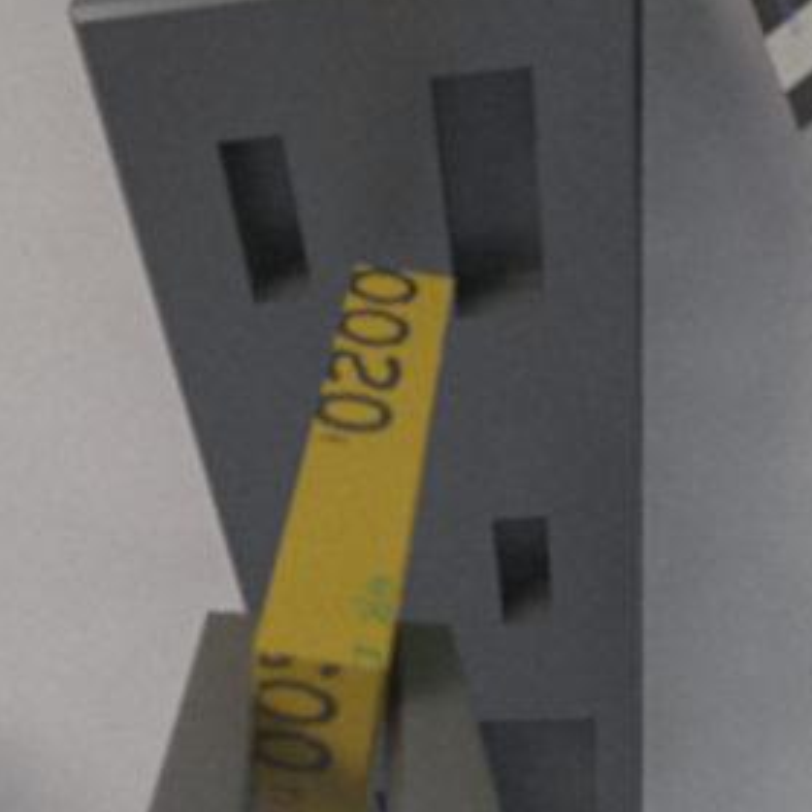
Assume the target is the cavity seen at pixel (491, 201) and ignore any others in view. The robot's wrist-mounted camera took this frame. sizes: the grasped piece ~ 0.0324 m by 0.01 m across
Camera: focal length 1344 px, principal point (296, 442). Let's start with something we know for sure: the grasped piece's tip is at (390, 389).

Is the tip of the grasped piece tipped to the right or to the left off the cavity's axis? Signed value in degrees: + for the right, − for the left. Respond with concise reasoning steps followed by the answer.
Tip at (390, 389)
50 mm back along its center line: (310, 772)
If it were straight, that would be at (367, 774)
The difference has a component of 57.5 px to the left
At about 11.94 px/mm, that's 57.5 / 11.94 = 4.8 mm
Its tail end leans asin(4.8 / 50) = 6° that way, so its tip points to the right
Answer: +6

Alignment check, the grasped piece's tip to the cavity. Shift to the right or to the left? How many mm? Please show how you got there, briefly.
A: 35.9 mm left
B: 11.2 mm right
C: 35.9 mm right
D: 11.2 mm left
Tip at (390, 389), cavity at (491, 201)
Gap along the axis ≈ 24.7 mm
Pushed straight in, it lands at (398, 261)
Its miss has a component of 92.6 px to the left
Scale that way ≈ 8.27 px/mm
Offset = 92.6 / 8.27 = 11.2 mm
Answer: B

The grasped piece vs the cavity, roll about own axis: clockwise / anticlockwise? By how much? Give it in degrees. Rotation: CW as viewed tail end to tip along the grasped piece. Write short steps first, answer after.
Across its tip, its midline runs from (345, 382) to (435, 396)
Matched to the cavity, that would run from (346, 389) to (435, 388)
So it's rolled about 12° clockwise
Answer: clockwise, 12 degrees

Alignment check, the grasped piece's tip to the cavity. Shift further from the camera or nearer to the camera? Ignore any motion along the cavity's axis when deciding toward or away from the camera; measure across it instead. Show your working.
Tip at (390, 389), cavity at (491, 201)
Gap along the axis ≈ 24.7 mm
Pushed straight in, it lands at (398, 261)
Its miss has a component of 59.5 px further from the camera
Scale that way ≈ 6.95 px/mm
Offset = 59.5 / 6.95 = 8.6 mm
Answer: nearer

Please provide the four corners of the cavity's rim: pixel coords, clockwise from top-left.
(429, 77), (532, 65), (547, 311), (456, 319)

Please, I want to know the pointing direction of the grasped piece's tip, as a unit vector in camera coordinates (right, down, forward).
[0.18, -0.67, 0.72]
